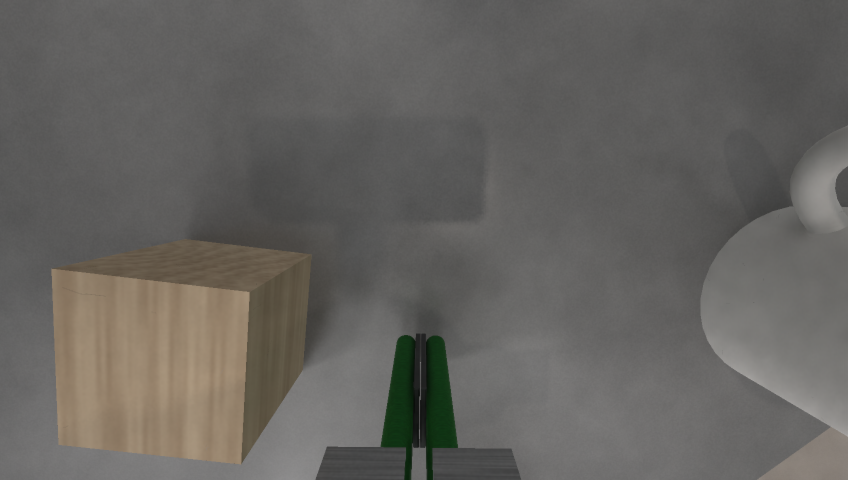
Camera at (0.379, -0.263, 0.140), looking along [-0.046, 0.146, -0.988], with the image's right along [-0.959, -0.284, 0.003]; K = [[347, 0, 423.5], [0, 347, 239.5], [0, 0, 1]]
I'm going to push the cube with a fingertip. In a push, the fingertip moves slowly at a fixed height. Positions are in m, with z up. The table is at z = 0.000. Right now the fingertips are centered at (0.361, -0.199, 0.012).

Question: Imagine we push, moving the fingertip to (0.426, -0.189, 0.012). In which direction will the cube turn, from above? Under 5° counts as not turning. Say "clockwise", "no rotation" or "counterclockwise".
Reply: clockwise

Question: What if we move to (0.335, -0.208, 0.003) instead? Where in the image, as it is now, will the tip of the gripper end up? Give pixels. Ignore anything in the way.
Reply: (485, 344)

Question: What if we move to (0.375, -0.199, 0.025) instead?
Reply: (381, 364)

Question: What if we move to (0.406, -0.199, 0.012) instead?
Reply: (308, 325)
